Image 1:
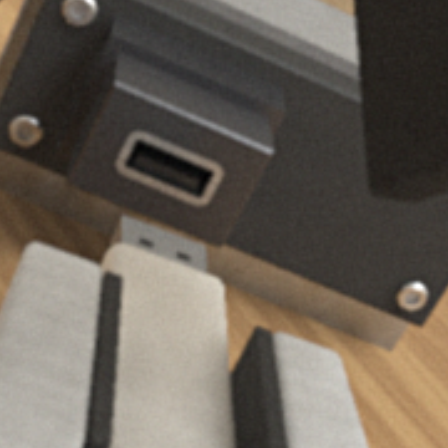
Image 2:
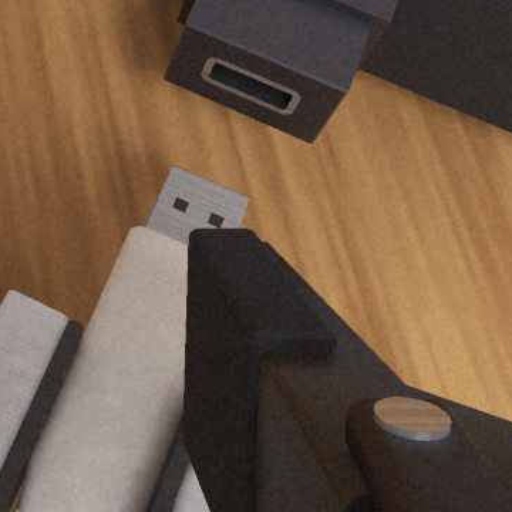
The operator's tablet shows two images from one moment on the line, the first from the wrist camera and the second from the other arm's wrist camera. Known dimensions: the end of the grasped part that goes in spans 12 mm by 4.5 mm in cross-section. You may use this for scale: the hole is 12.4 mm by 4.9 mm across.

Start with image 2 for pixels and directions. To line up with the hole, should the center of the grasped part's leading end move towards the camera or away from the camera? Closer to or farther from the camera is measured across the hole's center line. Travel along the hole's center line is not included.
Towards
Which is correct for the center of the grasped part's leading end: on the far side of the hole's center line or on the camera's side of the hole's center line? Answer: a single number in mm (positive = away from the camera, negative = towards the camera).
3.8
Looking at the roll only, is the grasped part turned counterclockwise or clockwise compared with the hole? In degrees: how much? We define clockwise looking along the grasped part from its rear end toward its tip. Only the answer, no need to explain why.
2° counterclockwise
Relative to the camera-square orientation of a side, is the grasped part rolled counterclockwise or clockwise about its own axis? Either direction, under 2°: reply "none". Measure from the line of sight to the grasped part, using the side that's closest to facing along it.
none
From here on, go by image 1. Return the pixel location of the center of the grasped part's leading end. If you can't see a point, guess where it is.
[158, 244]
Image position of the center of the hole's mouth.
[169, 168]
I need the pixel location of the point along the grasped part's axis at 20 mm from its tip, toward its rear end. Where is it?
[157, 320]
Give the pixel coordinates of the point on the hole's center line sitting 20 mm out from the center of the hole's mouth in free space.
[169, 231]
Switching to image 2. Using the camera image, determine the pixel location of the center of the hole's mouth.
[249, 86]
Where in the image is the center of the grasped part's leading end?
[208, 186]
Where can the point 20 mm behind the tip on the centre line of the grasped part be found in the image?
[160, 304]
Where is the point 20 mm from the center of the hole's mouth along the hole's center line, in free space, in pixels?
[205, 194]
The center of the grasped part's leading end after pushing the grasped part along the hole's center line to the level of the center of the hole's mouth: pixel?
[244, 98]
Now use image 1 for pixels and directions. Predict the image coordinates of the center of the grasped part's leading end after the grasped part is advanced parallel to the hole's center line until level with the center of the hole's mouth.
[159, 191]
